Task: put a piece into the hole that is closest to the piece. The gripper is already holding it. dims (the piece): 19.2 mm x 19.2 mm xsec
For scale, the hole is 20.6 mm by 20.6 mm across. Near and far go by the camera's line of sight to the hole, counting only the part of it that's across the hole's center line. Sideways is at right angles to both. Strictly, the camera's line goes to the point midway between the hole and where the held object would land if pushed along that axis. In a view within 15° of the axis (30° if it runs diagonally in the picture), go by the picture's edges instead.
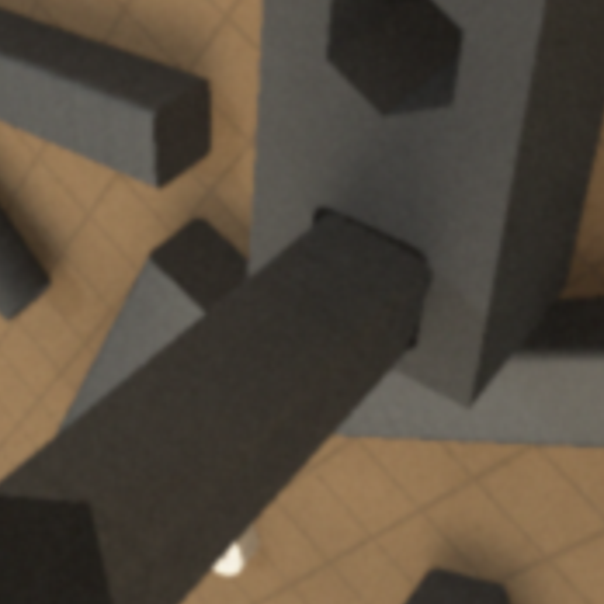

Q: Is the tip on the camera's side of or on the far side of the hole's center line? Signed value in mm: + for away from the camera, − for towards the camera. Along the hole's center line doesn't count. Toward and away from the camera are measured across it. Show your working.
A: Tip at [364, 285], hole at [364, 278]
Gap along the axis ≈ 1.5 mm
Pushed straight in, it lands at [369, 280]
Its miss has a component of 1.6 px towards the camera
Scale that way ≈ 4.37 px/mm
Offset = 1.6 / 4.37 = 0.4 mm
So: -0.4
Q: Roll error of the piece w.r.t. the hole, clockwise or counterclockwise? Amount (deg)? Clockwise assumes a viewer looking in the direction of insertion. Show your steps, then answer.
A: Across its tip, its midline runs from [312, 255] to [418, 316]
Matched to the hole, that would run from [310, 261] to [420, 310]
So it's rolled about 7° clockwise
So: 7° clockwise
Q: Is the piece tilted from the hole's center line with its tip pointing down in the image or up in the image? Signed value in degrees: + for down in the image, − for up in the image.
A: 1
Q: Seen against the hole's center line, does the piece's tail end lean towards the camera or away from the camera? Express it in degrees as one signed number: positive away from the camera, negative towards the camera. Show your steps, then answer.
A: Tip at [364, 285]
50 mm back along its center line: [179, 461]
If it were straight, that would be at [162, 483]
The difference has a component of 24.6 px towards the camera
At about 4.14 px/mm, that's 24.6 / 4.14 = 5.9 mm
Its tail end leans asin(5.9 / 50) = 7° that way, so its tip points away from the camera
So: -7
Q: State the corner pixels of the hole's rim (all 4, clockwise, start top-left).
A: [313, 200], [431, 253], [415, 356], [305, 299]
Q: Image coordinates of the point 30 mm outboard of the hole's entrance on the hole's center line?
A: [254, 385]
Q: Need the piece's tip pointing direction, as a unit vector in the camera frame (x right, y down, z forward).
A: [0.60, -0.29, 0.74]
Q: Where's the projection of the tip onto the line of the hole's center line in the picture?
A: [359, 283]
